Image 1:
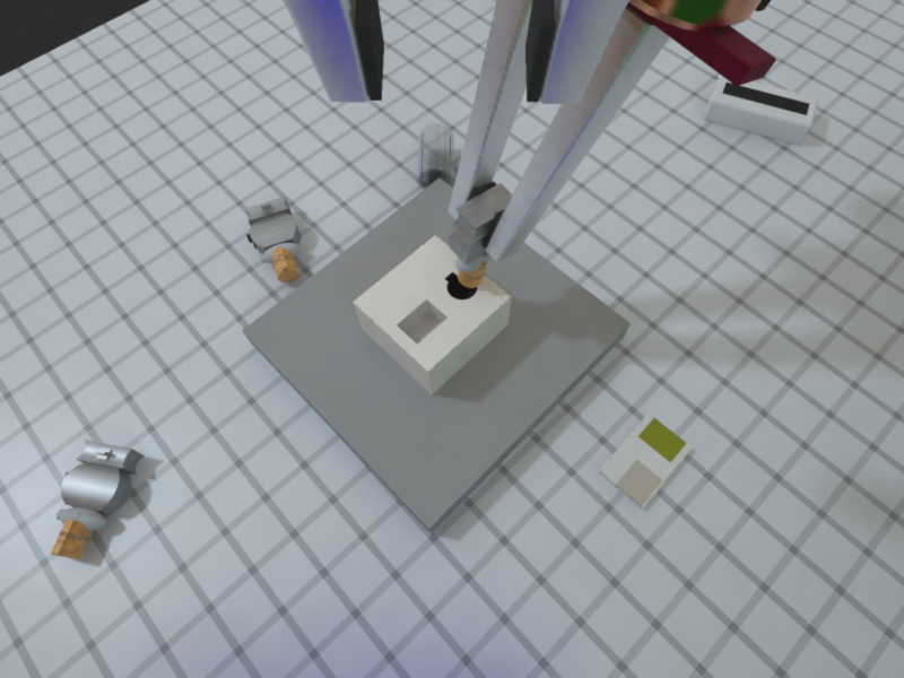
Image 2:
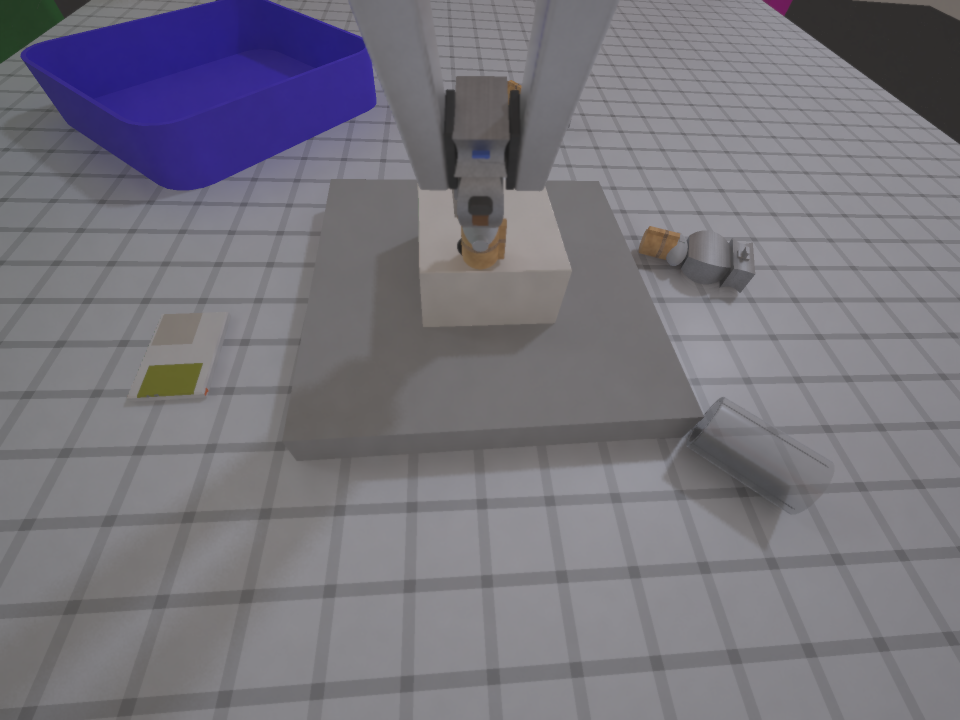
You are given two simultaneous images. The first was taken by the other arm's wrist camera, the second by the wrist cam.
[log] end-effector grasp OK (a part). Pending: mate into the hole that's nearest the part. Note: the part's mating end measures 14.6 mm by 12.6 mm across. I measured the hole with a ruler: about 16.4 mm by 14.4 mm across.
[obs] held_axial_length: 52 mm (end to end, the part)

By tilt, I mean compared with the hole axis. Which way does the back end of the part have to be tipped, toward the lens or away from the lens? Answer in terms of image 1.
Toward the lens
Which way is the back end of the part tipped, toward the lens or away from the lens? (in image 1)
Away from the lens
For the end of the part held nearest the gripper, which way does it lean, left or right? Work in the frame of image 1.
right
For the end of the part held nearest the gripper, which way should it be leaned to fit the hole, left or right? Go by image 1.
left
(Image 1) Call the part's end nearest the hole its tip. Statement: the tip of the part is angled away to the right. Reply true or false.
false
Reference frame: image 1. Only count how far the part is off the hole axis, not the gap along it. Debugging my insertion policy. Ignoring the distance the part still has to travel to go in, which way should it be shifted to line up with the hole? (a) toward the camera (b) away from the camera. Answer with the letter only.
a
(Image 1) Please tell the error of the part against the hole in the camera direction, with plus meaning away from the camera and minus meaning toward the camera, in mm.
+4.4 mm
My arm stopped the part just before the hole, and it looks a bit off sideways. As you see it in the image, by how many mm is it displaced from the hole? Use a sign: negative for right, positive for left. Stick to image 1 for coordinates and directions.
-4.0 mm
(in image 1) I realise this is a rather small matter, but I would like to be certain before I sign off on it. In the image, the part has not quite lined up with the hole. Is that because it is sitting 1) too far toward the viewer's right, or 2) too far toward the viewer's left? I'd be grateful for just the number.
1
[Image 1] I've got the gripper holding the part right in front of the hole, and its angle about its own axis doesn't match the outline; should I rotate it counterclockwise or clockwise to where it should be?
Rotate it 6° counterclockwise.
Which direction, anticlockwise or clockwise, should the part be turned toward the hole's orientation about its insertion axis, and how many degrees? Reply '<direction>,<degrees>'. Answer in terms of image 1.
anticlockwise,6
